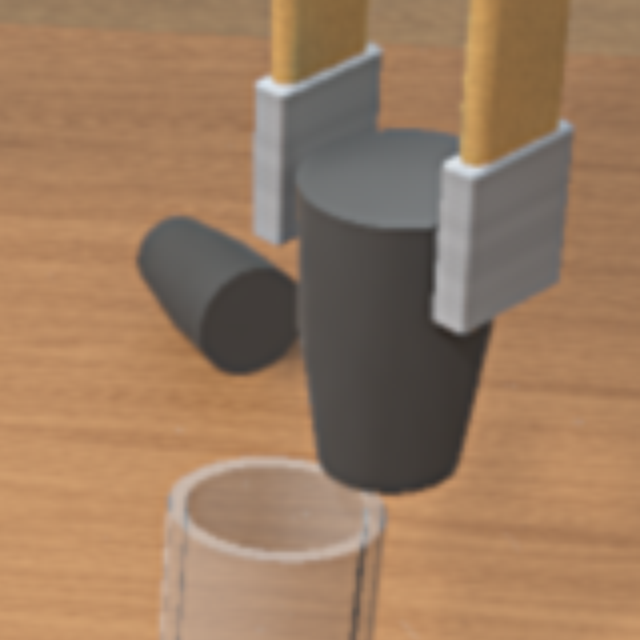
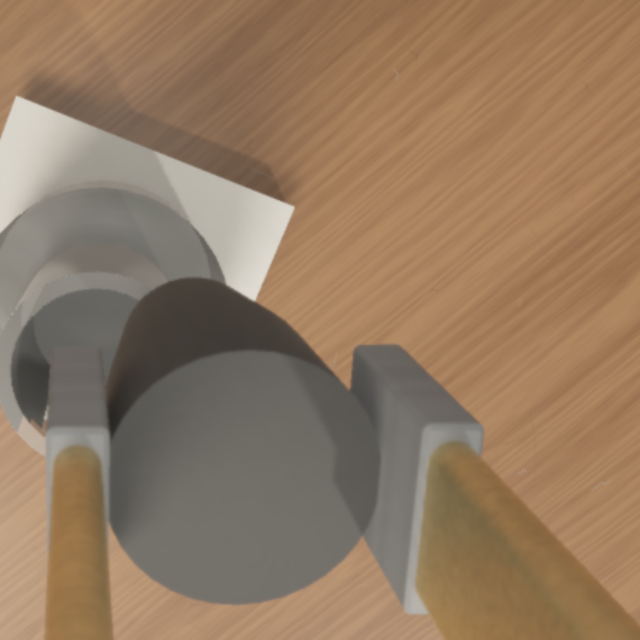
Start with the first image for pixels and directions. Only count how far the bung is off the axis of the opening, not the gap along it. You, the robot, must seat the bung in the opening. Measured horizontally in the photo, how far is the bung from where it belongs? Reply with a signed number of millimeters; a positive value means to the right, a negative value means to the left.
+16 mm
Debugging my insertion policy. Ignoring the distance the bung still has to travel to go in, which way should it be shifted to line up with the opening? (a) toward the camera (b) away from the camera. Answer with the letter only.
b
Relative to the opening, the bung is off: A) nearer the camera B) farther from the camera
A
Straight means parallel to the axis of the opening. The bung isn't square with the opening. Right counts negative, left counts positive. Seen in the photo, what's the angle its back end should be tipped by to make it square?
-3°
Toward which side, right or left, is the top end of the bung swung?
left
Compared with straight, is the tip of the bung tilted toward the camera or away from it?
The tip is tilted 6° away from the camera.
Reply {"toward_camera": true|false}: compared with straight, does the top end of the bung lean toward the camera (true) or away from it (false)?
{"toward_camera": true}
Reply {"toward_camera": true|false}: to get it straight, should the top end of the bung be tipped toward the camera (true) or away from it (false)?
{"toward_camera": false}
